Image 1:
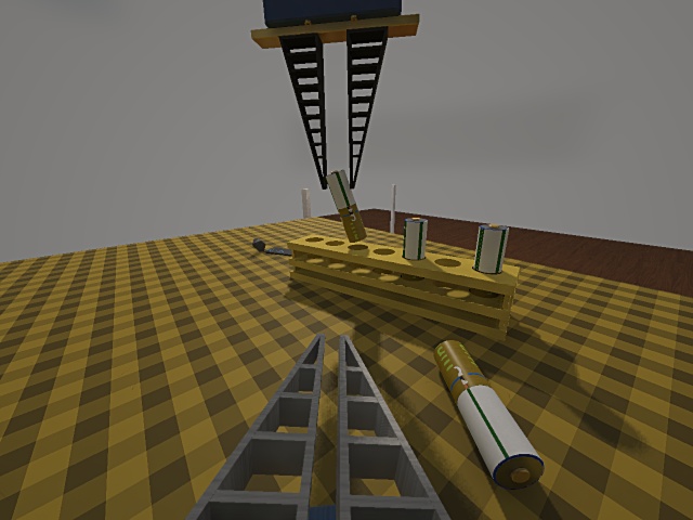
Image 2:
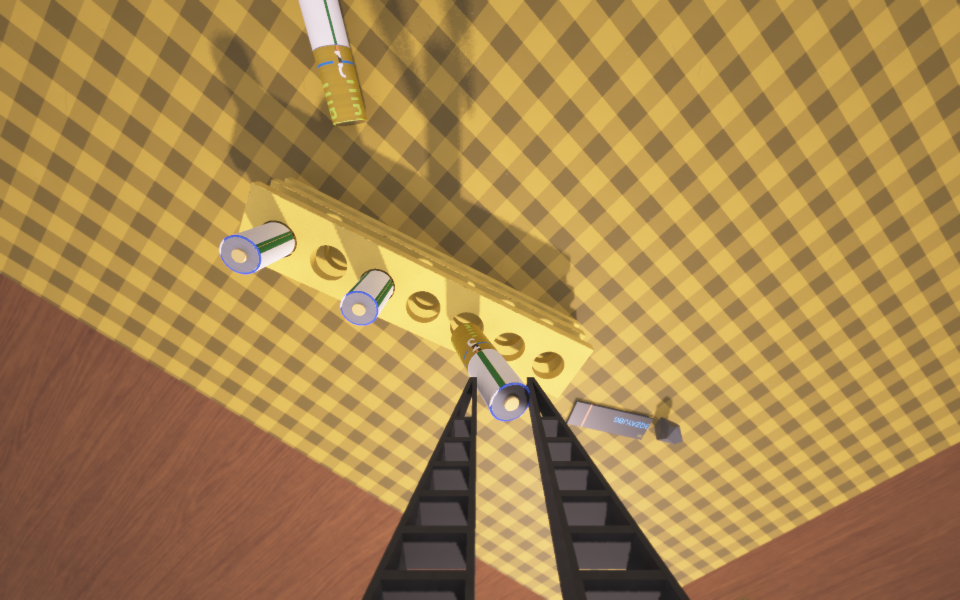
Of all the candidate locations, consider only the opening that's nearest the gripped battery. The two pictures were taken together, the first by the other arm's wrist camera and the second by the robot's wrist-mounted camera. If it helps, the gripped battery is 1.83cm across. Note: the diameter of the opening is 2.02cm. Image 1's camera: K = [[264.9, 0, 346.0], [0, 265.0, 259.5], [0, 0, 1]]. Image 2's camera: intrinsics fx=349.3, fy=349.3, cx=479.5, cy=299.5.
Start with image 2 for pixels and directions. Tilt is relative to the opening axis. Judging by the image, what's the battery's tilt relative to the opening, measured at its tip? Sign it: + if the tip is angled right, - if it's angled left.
-18.0°
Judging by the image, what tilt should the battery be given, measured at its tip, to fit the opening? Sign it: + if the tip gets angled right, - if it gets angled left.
18.0°
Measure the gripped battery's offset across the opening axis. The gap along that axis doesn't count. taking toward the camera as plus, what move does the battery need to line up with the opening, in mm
+2 mm
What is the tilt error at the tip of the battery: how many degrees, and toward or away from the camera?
5.0° away from the camera
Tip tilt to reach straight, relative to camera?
5.0° toward the camera.
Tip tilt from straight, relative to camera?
5.0° away from the camera.
